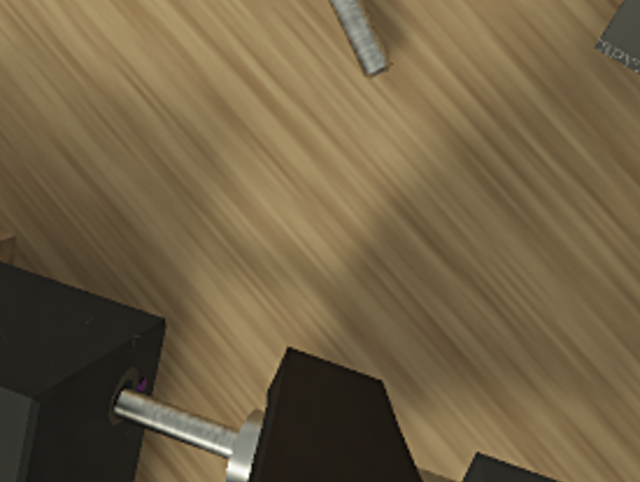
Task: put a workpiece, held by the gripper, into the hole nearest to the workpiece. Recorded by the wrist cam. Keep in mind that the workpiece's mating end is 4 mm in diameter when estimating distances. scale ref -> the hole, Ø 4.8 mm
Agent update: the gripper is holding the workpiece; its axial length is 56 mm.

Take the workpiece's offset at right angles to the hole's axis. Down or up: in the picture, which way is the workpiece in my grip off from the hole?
down
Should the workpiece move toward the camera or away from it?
away
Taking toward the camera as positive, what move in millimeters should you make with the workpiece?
-5.7 mm
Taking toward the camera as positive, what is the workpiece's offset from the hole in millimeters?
5.7 mm
